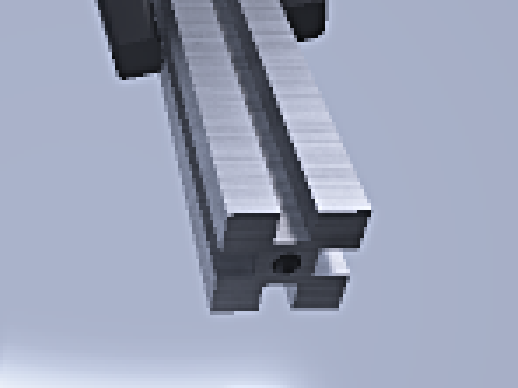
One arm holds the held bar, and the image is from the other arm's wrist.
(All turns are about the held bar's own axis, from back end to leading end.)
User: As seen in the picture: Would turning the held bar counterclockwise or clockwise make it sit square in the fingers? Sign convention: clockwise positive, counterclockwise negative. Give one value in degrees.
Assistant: -13
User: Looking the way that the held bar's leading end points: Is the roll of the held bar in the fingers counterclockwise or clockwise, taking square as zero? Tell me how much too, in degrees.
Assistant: counterclockwise, 13 deg
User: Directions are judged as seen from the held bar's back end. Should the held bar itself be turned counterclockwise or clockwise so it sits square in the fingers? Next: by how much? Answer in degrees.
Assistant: clockwise, 13 deg
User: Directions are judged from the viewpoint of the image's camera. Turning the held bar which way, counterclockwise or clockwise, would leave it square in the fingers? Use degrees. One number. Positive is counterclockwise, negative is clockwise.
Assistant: 13
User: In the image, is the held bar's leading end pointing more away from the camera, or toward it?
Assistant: toward
